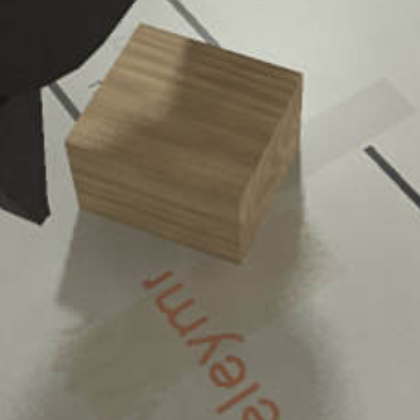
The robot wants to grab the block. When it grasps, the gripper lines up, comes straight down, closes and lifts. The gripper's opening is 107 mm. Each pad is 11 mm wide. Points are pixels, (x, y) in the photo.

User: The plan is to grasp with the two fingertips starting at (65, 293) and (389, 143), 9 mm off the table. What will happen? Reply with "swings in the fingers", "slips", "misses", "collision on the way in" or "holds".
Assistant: slips
